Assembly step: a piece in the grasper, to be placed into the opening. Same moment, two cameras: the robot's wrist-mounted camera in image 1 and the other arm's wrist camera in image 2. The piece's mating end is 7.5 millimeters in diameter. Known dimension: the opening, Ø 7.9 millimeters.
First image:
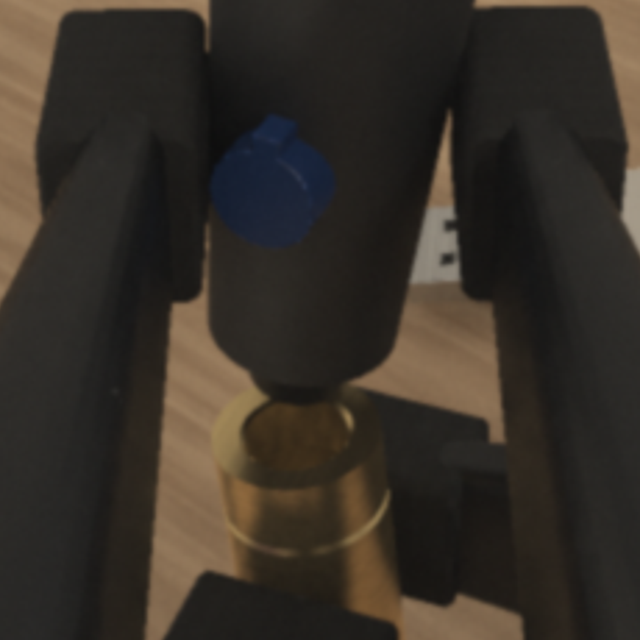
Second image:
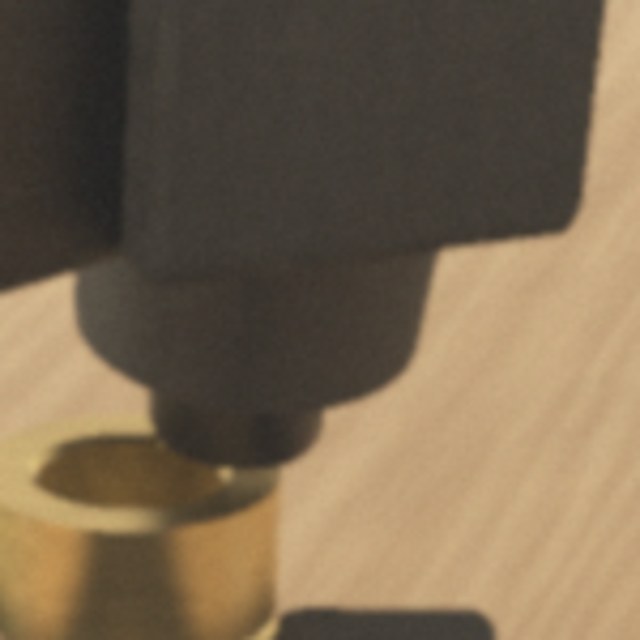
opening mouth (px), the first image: (295, 430)
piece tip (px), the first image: (296, 374)
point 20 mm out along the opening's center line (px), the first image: (263, 216)
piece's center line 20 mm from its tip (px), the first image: (321, 159)
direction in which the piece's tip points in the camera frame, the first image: [-0.09, 0.82, 0.57]
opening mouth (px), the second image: (129, 470)
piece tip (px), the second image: (234, 424)
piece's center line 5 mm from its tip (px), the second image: (246, 321)
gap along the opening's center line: 1.5 mm
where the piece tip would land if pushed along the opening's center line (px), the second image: (233, 457)
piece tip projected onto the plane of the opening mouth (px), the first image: (298, 389)
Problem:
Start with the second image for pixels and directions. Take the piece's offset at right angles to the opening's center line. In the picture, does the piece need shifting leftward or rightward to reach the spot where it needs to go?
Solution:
It needs shifting leftward.
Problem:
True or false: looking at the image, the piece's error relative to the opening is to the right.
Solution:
True
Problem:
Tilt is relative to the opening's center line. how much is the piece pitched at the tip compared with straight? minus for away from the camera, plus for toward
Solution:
-11°
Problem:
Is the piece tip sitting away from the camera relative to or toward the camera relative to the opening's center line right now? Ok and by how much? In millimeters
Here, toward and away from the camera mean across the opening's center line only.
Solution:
away, 1.6 mm
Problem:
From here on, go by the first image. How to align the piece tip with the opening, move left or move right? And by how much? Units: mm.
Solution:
left, 0.7 mm
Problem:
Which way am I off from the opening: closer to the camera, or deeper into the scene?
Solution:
Deeper into the scene.
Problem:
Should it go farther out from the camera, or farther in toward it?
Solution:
Farther in toward the camera, 4.6 mm.
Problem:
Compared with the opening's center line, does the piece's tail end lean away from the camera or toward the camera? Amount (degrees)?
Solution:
toward, 1°
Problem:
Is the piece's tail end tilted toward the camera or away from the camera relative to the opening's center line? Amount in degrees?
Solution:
toward, 1°
